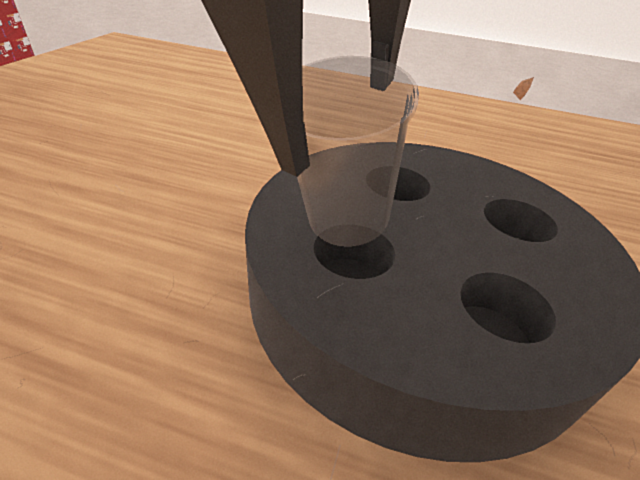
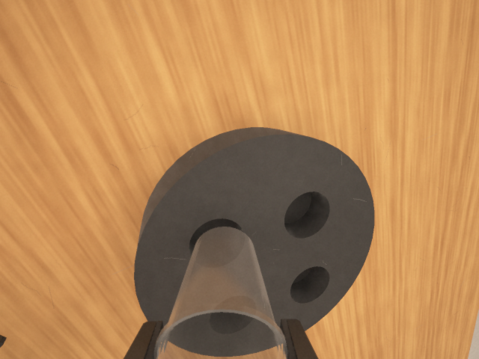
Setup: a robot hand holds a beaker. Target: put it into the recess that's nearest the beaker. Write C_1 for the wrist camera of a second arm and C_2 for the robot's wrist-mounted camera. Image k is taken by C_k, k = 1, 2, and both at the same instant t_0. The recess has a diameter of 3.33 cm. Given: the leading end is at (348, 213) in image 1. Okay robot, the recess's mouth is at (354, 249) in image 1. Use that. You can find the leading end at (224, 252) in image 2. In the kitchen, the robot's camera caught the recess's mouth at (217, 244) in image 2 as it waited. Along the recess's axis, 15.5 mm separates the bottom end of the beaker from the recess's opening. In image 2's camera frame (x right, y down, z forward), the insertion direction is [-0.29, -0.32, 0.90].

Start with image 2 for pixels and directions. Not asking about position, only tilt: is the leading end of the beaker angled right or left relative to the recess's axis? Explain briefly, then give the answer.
Leading end at (224, 252)
30 mm back along its center line: (223, 301)
If it were straight, that would be at (242, 298)
The difference has a component of 19.6 px left
At about 2.58 px/mm, that's 19.6 / 2.58 = 7.6 mm
Its tail end leans asin(7.6 / 30) = 15° that way, so its leading end points right
=> Right
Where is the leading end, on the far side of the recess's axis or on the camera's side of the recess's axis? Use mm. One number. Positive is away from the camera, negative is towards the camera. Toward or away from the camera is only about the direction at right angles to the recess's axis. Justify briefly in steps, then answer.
Image 2: leading end at (224, 252), recess at (217, 244)
Image 1: leading end at (348, 213), recess at (354, 249)
Let g be the gap along the axis, d the offset away from image 2's camera, and s the offset to the right in image 2
s ≈ 1.5 mm
In image 2 it looks 5.4 mm out along the axis: 0.59 g + 0.8 d - 0.01 s = 5.4
In image 1 it looks 13.2 mm out along the axis: 0.76 g - 0.09 d + 0.64 s = 13.2
Solving: g = 15.5 mm, d = -4.7 mm
=> -4.7
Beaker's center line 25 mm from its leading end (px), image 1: (347, 164)
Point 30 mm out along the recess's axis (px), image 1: (365, 186)
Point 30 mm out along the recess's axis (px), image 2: (231, 280)
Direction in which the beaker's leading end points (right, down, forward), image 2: [-0.02, -0.33, 0.94]
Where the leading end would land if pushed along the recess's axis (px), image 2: (217, 236)
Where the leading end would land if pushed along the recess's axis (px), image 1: (344, 244)
